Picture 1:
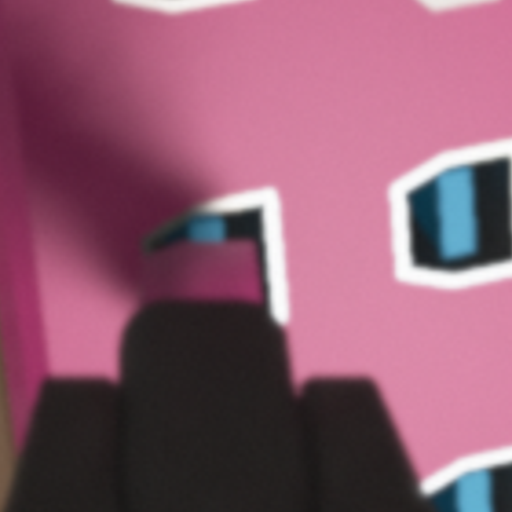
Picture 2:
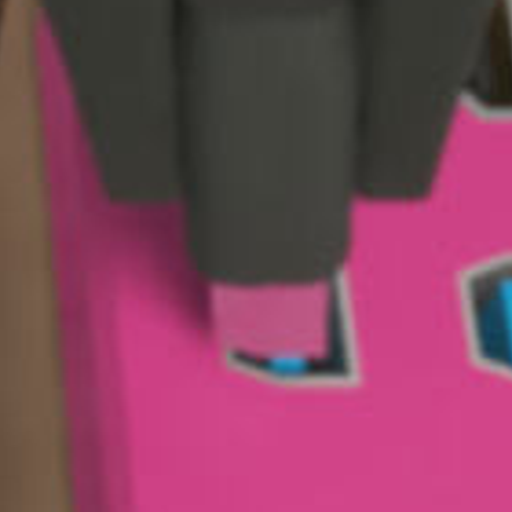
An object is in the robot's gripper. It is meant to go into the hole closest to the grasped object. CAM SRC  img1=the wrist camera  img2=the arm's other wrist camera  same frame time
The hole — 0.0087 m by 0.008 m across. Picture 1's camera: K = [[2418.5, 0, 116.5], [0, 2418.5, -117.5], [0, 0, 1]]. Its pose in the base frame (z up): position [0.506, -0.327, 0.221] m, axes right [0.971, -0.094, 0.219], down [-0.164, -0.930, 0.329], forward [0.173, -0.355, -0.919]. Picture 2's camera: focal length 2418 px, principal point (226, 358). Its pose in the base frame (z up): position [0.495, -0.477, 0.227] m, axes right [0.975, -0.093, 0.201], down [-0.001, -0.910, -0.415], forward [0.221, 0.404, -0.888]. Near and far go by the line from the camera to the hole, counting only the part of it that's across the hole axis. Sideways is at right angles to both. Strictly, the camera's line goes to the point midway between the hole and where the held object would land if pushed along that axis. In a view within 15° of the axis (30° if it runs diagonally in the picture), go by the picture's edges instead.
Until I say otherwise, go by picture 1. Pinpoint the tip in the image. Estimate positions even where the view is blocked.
(196, 295)
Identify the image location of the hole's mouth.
(213, 269)
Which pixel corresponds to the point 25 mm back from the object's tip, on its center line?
(211, 494)
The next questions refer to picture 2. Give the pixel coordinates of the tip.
(269, 306)
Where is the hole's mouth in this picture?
(286, 319)
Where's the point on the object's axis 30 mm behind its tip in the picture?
(267, 40)
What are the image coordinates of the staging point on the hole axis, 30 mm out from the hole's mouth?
(403, 94)
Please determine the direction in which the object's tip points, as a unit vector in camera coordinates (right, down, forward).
[0.02, 0.48, 0.88]
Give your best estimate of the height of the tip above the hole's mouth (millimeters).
2.4 mm
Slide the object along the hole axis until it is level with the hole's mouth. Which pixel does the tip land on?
(261, 321)
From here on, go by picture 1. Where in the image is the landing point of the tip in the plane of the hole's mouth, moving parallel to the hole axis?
(187, 277)
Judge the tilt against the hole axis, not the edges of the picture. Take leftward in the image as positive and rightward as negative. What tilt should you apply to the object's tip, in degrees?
9.9°
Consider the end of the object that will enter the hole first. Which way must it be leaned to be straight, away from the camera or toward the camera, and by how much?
Toward the camera, 8.7°
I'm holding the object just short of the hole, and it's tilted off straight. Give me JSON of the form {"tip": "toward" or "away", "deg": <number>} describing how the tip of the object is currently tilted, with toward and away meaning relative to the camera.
{"tip": "away", "deg": 8.7}
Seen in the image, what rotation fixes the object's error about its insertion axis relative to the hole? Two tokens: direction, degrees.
anticlockwise 6.4
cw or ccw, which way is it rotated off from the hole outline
cw
